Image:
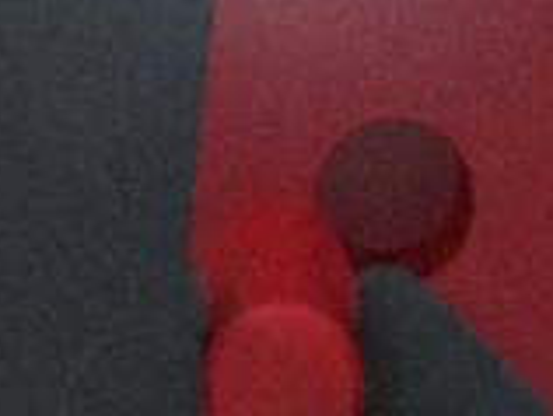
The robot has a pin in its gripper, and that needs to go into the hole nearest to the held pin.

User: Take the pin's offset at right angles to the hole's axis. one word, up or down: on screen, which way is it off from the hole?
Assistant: down
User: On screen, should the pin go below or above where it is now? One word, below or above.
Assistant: above
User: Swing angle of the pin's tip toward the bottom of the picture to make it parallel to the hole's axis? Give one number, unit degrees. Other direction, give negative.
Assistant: 2
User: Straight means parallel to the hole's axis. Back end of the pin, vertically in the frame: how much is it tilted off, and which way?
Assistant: 2°, down
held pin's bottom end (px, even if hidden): (277, 264)
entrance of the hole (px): (396, 203)
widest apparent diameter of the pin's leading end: 118 px
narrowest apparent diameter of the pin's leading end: 115 px
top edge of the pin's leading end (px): (276, 205)
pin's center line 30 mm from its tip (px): (281, 359)
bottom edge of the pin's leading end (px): (277, 323)
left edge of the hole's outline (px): (317, 202)
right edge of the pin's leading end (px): (335, 265)
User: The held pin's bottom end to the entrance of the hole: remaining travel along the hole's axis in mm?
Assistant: Can't tell exactly when looking along the axis: probably 0 to 14 mm. A look from the side would help.
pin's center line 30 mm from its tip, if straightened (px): (285, 345)
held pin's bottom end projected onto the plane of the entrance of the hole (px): (275, 244)
